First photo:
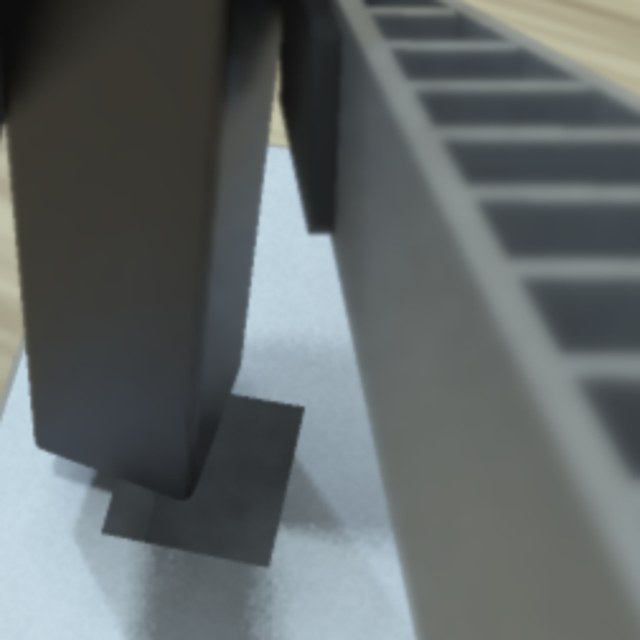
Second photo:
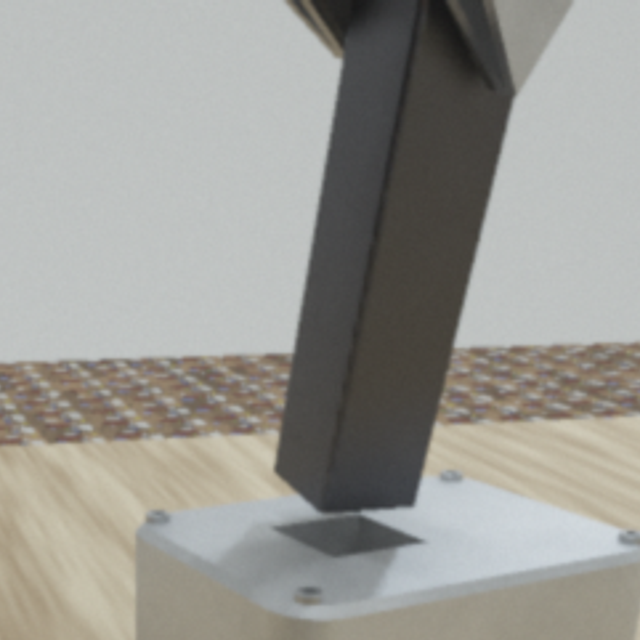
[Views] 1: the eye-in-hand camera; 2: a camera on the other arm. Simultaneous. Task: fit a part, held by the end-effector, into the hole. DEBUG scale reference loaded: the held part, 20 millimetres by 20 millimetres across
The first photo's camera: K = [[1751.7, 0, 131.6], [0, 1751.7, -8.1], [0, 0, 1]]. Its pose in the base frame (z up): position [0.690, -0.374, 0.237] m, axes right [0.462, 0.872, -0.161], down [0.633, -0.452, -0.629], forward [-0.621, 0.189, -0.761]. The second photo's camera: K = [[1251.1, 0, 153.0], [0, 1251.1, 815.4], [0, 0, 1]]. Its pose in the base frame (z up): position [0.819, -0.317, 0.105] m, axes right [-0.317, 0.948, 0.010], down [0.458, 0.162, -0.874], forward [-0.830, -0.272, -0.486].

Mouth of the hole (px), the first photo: (204, 469)
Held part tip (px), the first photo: (139, 400)
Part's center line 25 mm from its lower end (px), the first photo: (141, 300)
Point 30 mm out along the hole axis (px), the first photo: (167, 350)
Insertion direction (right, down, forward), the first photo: [0.16, 0.63, 0.76]
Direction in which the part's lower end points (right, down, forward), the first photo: [-0.01, 0.61, 0.79]
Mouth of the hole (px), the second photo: (347, 534)
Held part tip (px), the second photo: (343, 488)
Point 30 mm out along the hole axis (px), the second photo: (362, 357)
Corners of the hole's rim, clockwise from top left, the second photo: (267, 527), (359, 513), (429, 542), (333, 558)
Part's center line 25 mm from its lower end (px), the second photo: (371, 348)
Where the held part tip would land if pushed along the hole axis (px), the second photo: (340, 519)
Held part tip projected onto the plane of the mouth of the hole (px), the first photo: (146, 421)
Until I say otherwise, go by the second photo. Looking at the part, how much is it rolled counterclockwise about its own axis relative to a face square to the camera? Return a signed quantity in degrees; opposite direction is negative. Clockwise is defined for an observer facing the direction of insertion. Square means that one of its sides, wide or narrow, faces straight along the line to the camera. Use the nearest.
34
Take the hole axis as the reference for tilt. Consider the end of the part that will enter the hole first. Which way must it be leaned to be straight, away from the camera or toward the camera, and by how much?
Toward the camera, 7°
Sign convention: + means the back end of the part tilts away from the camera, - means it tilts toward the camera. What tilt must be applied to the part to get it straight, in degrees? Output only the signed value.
+7
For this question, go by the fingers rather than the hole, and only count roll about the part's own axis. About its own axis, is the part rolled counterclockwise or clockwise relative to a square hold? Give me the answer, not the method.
Clockwise
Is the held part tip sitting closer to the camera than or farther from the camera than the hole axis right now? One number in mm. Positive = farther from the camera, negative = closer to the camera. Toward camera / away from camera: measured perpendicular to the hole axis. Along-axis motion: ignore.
9.6
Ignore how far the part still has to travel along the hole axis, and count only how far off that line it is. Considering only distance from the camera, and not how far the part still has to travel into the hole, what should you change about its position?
Move it closer to the camera
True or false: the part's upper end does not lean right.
false
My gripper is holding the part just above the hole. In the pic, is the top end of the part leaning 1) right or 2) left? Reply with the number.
1
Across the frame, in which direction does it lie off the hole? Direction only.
left
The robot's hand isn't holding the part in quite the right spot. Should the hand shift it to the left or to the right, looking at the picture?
It should shift it to the right.
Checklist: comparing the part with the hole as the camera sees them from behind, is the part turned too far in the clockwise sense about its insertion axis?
Yes
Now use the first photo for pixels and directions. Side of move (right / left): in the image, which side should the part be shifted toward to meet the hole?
Right
